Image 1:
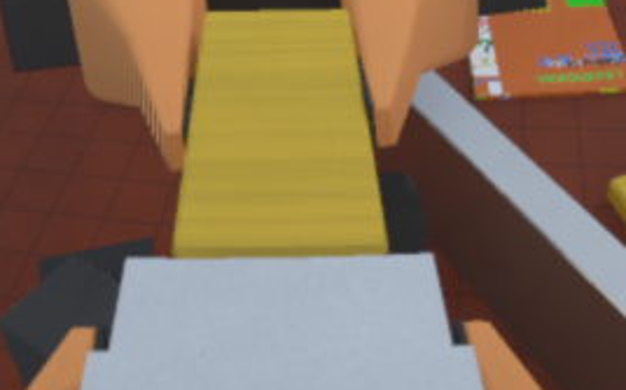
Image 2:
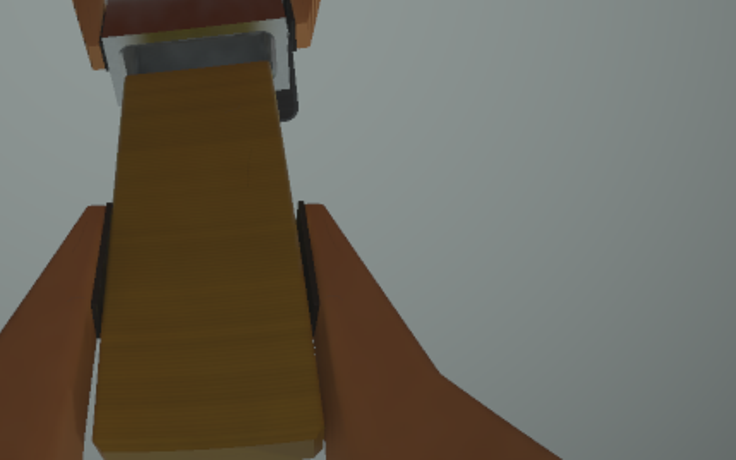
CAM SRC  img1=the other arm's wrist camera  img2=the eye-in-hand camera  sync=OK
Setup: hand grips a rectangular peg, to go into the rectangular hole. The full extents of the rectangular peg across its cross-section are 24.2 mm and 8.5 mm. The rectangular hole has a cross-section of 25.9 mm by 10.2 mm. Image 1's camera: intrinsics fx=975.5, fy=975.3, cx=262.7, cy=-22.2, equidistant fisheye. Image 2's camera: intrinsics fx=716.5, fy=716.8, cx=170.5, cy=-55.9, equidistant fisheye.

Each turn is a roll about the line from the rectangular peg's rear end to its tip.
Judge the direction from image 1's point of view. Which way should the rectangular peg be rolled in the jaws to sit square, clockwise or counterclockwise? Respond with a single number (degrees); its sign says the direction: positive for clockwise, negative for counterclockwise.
-6
